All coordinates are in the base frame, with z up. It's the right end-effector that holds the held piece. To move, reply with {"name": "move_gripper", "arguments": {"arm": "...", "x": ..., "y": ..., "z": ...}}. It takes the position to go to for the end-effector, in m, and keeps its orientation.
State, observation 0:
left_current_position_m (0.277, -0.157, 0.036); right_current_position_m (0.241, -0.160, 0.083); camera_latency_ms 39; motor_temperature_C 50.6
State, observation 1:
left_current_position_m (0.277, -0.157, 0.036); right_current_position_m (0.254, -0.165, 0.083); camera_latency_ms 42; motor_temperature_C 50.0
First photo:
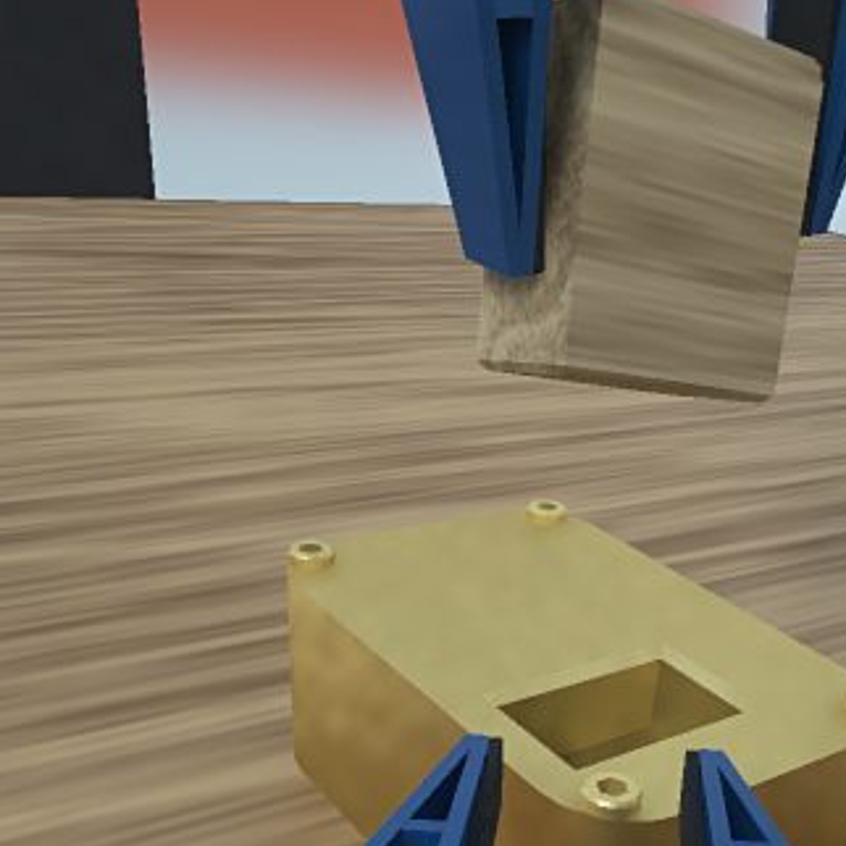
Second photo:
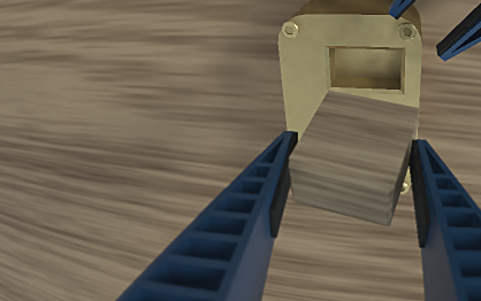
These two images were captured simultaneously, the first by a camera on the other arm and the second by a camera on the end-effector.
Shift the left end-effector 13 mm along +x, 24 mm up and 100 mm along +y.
{"name": "move_gripper", "arguments": {"arm": "left", "x": 0.290, "y": -0.057, "z": 0.060}}
